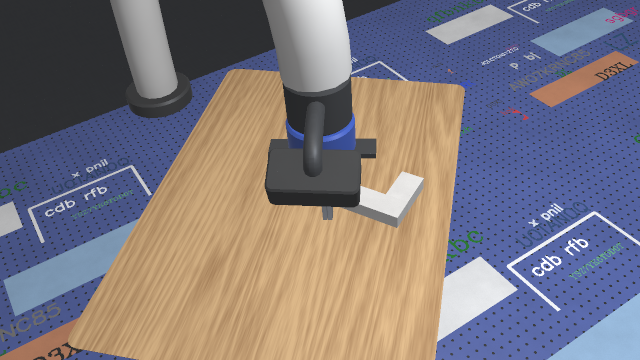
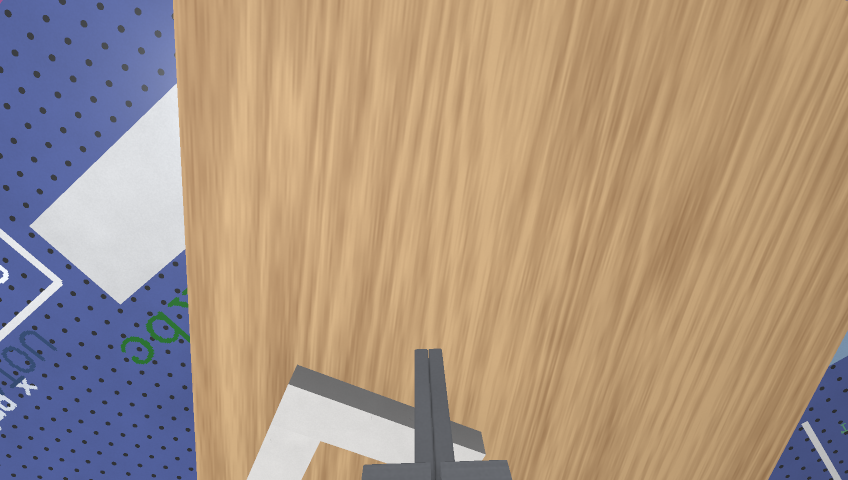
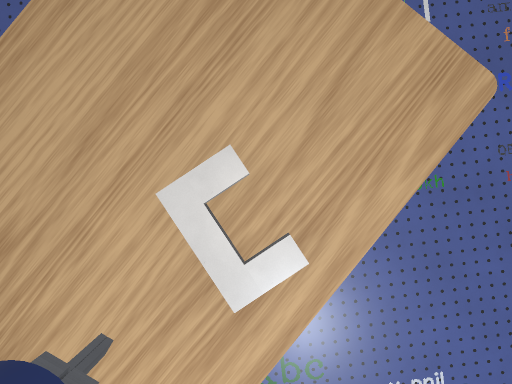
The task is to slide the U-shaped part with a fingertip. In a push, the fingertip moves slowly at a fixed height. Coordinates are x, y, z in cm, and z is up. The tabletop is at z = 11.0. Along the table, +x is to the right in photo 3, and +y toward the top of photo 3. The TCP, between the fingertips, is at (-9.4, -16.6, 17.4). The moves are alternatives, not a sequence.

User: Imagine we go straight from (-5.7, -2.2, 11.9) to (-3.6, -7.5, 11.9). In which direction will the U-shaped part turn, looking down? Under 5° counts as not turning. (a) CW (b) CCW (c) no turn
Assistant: c

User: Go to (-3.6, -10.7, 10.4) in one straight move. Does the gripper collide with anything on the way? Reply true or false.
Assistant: true

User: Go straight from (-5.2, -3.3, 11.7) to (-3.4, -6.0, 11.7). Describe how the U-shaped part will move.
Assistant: It slides along with almost no turn.

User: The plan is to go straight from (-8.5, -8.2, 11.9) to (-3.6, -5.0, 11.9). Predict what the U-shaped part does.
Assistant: It slides, and turns clockwise by about 30° (seen from above).

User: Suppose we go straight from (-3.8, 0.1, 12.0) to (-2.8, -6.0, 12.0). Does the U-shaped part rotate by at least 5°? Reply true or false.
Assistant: false

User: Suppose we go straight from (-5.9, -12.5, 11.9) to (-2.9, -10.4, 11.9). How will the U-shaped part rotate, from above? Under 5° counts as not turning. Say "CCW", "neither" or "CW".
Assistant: neither
